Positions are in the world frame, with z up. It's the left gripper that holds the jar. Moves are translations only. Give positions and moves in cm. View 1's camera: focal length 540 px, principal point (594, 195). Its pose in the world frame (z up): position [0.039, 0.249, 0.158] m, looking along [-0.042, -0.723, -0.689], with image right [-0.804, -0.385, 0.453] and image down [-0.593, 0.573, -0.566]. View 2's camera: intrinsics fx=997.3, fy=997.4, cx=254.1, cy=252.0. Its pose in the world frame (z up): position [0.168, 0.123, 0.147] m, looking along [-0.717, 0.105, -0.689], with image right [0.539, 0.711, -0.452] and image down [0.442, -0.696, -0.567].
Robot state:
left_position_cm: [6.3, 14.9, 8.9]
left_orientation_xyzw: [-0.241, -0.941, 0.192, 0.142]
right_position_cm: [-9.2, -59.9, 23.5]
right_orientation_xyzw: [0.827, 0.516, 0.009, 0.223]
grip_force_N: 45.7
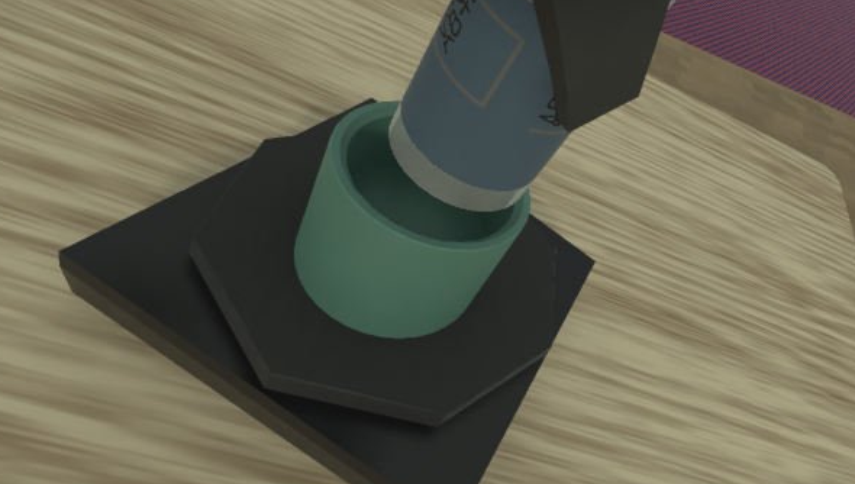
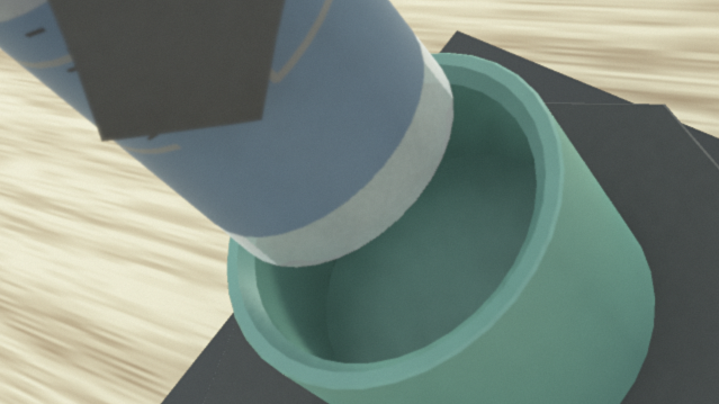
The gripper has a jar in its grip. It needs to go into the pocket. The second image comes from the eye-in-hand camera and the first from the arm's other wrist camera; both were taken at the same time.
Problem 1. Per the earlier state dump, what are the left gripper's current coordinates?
[6.3, 14.9, 8.9]
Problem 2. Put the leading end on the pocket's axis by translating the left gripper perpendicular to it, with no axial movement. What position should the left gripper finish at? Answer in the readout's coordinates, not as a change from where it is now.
[6.7, 14.7, 8.9]
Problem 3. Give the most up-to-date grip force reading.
45.7 N
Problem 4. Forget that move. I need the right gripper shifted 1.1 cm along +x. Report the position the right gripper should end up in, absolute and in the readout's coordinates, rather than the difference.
[-8.1, -59.9, 23.5]
